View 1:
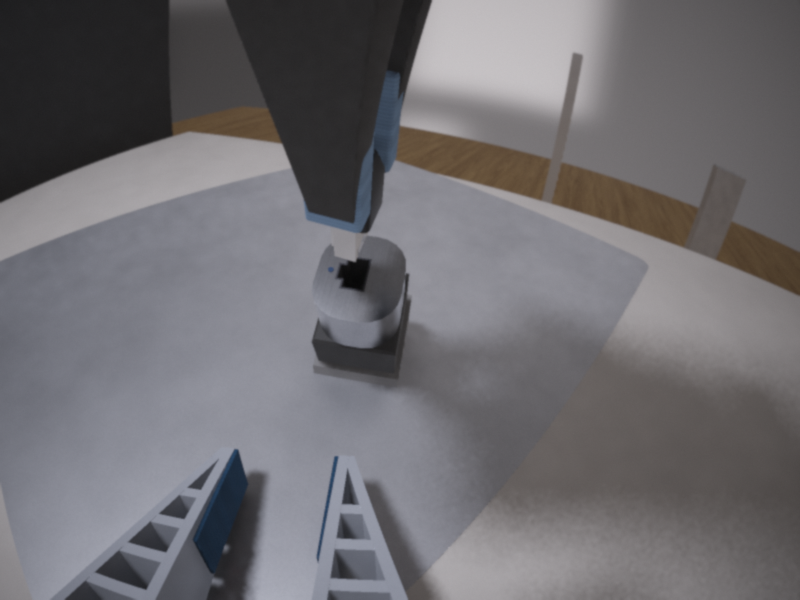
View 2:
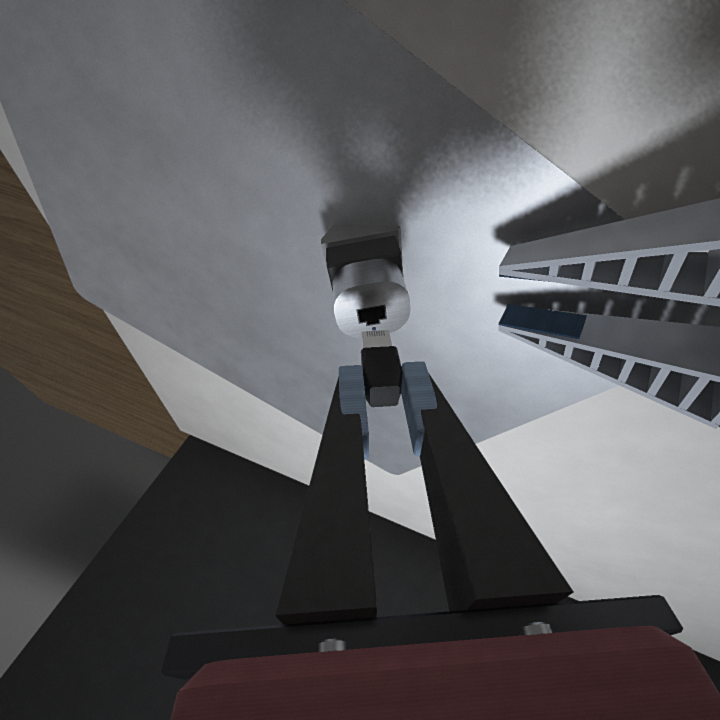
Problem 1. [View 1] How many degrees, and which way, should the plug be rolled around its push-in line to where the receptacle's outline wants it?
7.2° counterclockwise.
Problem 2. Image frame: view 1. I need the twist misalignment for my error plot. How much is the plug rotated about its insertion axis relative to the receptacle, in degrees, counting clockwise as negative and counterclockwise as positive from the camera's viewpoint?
-7.2°
